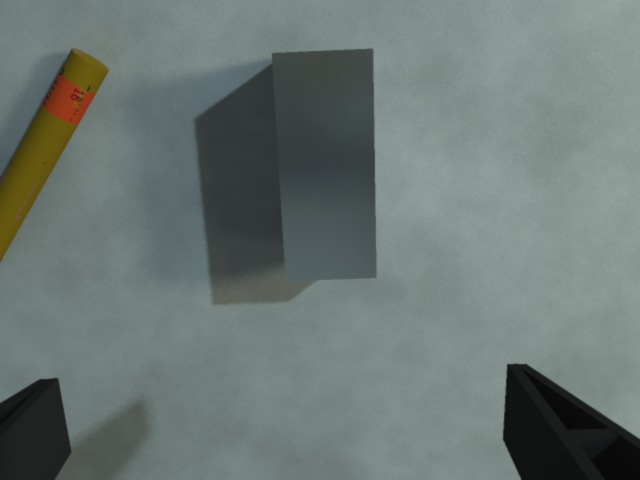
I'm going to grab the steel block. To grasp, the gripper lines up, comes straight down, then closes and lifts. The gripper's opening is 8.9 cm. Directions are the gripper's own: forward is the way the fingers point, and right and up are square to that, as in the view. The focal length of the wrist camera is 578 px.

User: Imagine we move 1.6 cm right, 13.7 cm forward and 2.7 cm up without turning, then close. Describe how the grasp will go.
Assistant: It's held firmly, and lifts cleanly.
